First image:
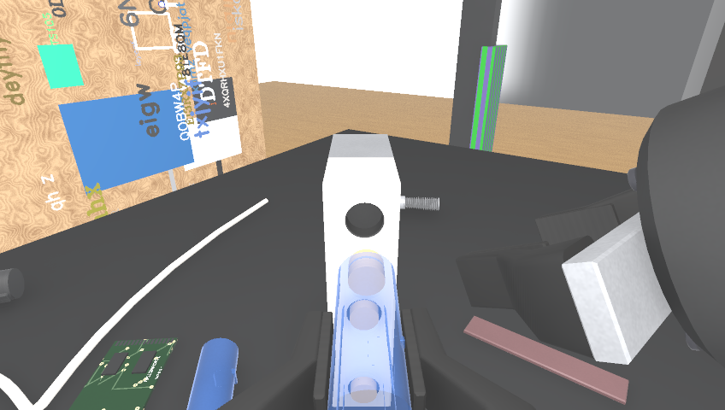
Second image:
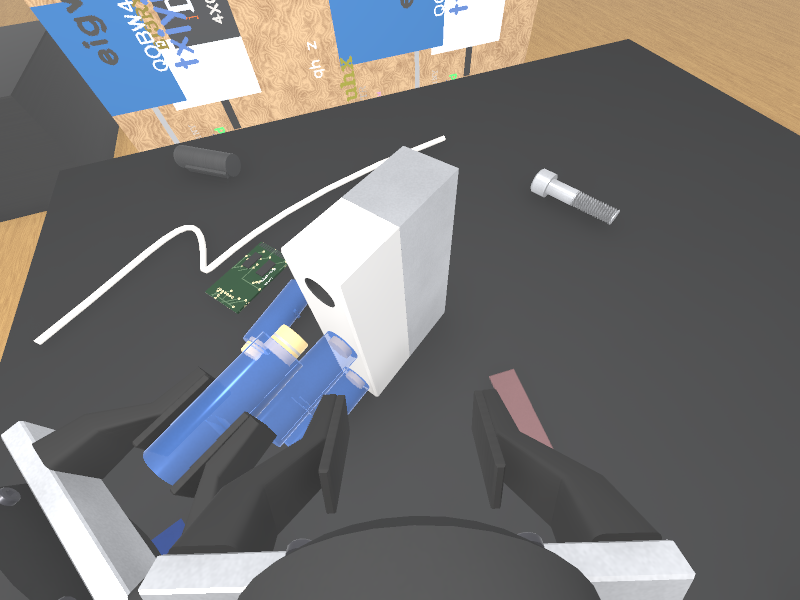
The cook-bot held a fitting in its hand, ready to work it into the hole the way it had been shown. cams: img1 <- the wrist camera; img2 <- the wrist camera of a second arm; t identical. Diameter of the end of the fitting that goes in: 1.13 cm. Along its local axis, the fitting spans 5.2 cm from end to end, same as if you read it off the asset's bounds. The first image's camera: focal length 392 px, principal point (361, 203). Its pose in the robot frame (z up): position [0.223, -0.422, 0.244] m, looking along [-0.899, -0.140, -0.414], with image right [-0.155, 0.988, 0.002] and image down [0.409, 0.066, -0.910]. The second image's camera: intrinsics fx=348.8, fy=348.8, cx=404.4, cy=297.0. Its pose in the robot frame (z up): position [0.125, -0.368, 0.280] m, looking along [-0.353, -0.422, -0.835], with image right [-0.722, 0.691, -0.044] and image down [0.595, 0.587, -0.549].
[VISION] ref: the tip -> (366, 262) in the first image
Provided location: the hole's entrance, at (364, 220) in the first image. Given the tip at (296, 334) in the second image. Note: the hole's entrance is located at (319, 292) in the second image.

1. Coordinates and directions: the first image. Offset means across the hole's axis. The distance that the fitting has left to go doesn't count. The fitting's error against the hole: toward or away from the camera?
Away

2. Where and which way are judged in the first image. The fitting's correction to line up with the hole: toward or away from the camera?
Toward

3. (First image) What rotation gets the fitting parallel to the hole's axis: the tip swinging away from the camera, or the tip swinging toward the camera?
away

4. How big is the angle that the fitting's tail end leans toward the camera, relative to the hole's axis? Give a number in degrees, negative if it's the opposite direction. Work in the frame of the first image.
-4

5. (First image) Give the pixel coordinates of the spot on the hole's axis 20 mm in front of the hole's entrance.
(365, 250)

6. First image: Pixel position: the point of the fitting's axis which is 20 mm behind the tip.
(367, 306)

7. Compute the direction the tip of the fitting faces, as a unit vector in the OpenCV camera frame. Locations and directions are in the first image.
[0.00, -0.48, 0.88]

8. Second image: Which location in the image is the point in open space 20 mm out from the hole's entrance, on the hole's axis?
(276, 335)

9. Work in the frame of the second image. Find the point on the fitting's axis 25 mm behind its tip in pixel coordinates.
(240, 393)

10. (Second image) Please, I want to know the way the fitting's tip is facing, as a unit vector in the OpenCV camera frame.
[0.60, -0.72, 0.35]

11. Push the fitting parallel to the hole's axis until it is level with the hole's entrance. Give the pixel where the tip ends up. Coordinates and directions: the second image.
(325, 305)

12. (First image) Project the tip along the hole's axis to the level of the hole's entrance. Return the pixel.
(365, 240)

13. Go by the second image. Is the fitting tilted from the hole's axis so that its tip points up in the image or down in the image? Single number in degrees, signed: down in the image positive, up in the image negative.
-2

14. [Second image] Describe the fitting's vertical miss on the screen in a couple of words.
Too far down

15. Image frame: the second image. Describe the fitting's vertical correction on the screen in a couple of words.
Move it up
